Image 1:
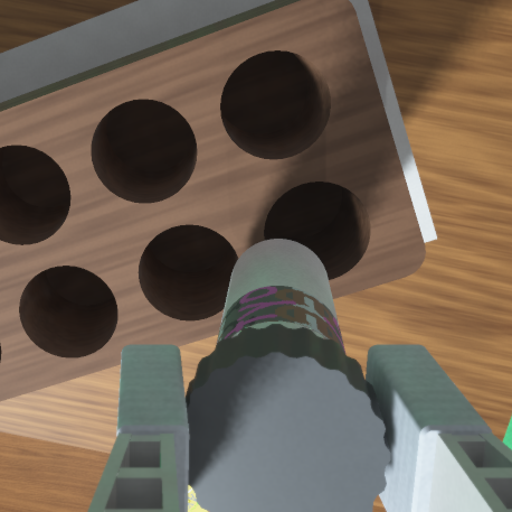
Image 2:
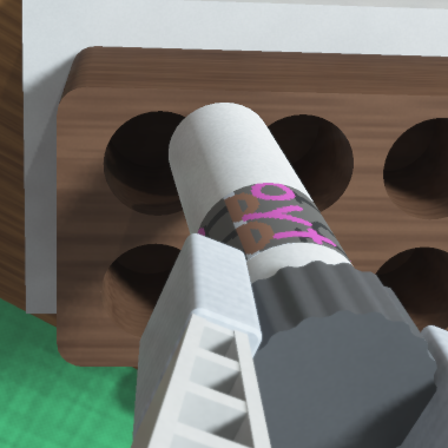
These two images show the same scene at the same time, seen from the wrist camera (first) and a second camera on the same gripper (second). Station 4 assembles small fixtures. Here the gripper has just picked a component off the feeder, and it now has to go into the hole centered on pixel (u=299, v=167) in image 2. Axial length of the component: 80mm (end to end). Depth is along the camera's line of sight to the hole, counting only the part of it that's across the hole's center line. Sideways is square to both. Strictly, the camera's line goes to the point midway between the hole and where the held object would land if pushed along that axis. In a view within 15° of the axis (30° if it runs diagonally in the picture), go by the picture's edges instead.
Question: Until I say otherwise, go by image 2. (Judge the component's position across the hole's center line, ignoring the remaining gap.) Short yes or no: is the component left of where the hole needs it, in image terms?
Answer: Yes

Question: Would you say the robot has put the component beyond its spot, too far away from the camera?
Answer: No

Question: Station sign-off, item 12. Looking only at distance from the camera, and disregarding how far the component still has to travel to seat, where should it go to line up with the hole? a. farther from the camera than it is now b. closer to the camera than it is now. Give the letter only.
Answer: a

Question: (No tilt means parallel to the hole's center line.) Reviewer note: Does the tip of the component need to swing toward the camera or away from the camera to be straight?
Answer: The tip needs to swing 8° away from the camera.

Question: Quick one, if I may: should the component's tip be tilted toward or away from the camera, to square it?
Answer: Away

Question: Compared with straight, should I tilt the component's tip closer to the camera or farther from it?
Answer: Farther from the camera.
